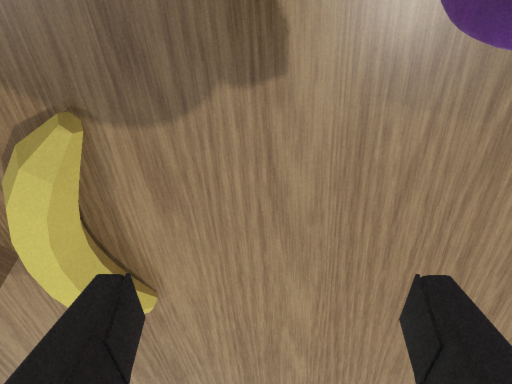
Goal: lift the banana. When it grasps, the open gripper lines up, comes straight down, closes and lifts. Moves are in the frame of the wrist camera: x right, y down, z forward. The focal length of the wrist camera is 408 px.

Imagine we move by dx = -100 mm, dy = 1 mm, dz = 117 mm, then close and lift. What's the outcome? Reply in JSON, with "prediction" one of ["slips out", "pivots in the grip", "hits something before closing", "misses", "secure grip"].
{"prediction": "secure grip"}

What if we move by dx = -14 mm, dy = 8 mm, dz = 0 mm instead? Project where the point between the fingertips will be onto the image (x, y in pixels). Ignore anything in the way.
[210, 330]

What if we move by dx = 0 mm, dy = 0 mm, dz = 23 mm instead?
[268, 276]

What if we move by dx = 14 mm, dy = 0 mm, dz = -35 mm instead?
[370, 356]

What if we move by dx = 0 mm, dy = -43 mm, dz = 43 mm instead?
[266, 137]
